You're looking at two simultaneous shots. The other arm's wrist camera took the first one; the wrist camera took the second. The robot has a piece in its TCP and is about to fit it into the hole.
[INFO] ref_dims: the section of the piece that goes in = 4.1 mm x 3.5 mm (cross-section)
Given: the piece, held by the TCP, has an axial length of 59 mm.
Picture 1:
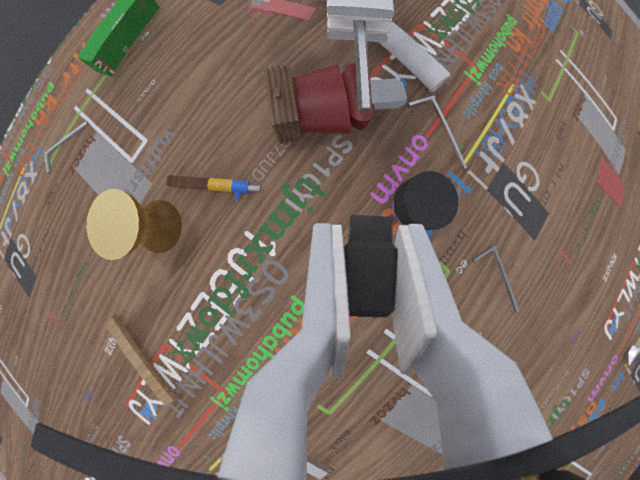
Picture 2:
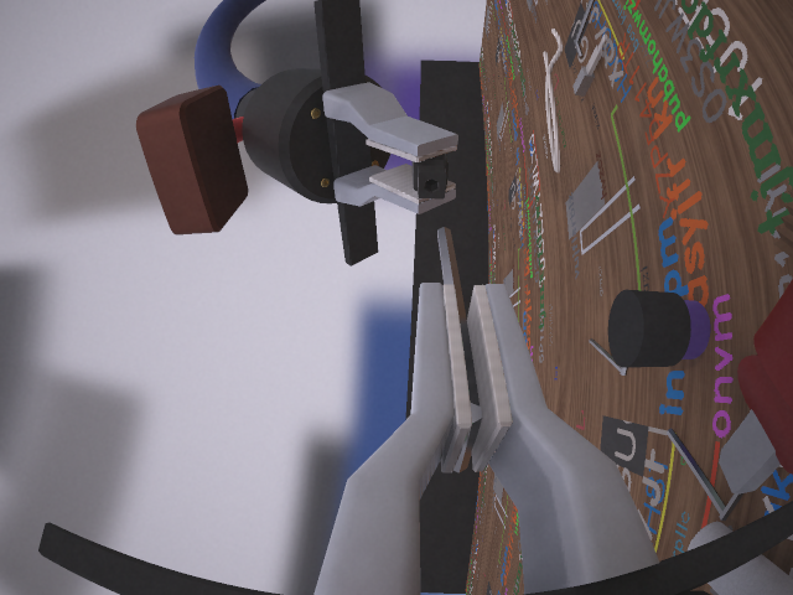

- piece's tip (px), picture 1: [365, 111]
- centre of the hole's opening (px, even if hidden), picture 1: [369, 218]
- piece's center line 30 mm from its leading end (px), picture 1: [360, 32]
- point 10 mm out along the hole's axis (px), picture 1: [370, 180]
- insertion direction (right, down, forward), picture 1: [-0.05, 1.00, -0.06]
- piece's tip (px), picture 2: [443, 232]
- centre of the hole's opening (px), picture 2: [432, 185]
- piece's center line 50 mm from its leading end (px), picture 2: [465, 384]
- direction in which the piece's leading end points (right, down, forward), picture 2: [0.02, -0.68, 0.74]
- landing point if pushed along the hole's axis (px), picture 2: [435, 182]
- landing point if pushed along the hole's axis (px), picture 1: [363, 218]

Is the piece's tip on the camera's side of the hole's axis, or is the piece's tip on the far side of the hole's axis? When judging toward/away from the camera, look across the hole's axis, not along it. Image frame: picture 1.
far side

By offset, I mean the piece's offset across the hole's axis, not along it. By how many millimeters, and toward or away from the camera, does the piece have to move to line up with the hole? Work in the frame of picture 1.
1 mm toward the camera.

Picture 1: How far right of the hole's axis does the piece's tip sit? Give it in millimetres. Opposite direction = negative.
-2

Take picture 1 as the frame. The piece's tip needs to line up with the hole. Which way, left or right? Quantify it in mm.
right, 2 mm

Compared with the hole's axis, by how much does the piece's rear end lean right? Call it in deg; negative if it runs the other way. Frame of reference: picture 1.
-2.4

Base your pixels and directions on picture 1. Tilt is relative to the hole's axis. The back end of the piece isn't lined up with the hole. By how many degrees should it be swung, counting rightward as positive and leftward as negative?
+2.4°

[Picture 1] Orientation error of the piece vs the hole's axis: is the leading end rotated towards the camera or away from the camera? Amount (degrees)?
away, 0.6 degrees

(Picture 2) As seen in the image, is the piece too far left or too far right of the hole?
Too far right
